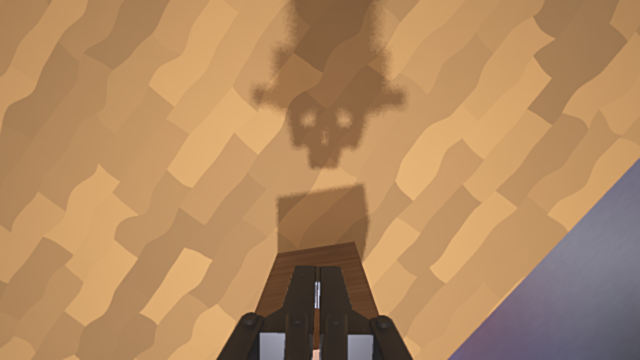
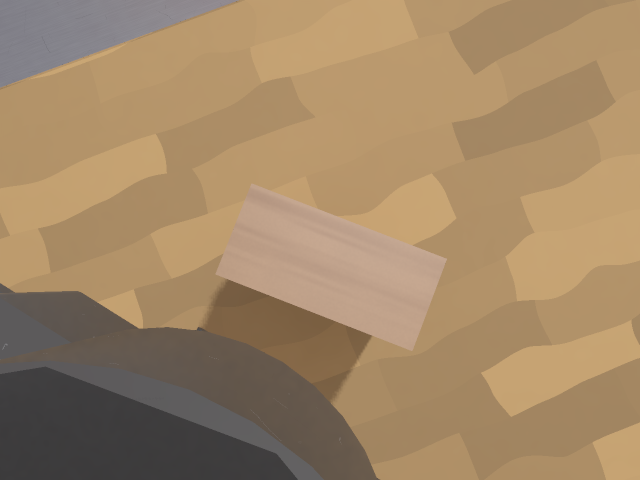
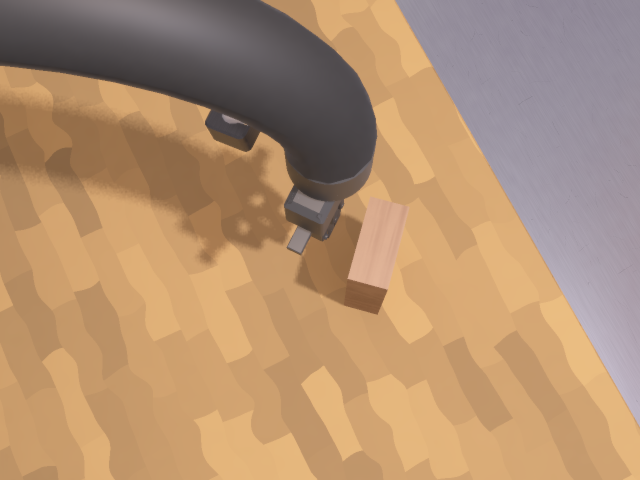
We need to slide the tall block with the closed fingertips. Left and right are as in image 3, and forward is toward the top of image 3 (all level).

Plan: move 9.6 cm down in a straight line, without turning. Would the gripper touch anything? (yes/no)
no
